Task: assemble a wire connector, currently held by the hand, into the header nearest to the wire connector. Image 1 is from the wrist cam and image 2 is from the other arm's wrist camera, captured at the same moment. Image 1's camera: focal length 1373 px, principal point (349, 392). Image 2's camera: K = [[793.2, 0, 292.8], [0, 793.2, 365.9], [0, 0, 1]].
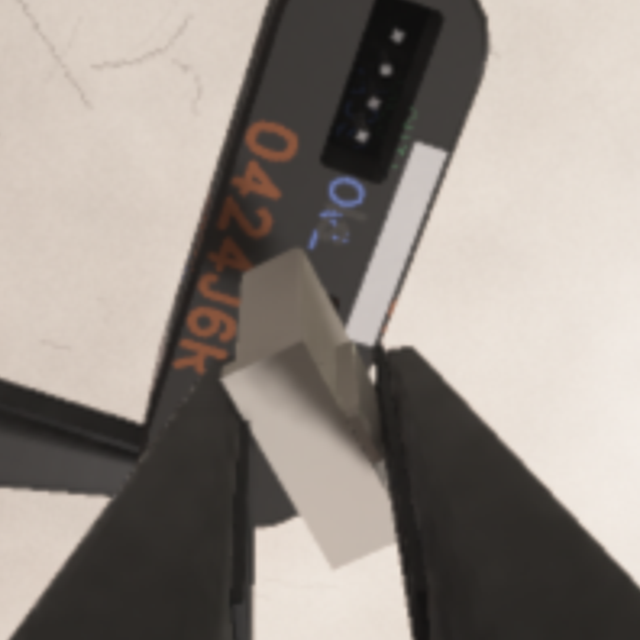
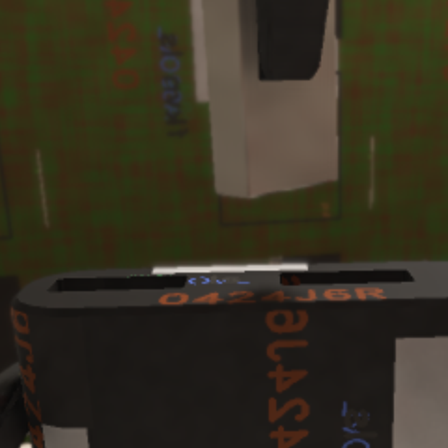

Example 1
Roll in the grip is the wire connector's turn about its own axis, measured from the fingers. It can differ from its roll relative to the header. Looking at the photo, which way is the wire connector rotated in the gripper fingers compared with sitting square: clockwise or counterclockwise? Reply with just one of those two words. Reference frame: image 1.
counterclockwise
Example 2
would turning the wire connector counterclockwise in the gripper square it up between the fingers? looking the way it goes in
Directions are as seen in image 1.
no
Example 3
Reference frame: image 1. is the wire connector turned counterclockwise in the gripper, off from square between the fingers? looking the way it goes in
yes
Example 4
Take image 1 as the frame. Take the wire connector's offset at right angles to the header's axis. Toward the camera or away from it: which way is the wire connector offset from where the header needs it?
Toward
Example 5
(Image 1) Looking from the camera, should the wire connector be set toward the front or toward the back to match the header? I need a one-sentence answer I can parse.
It should be set toward the back.
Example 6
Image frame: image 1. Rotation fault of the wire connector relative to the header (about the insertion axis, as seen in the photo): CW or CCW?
CCW
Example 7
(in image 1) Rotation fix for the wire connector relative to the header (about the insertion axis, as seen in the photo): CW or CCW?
CW
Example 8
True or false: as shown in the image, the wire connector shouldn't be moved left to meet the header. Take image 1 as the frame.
False
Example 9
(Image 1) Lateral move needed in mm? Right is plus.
-2.5 mm
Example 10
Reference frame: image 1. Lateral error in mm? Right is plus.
2.5 mm
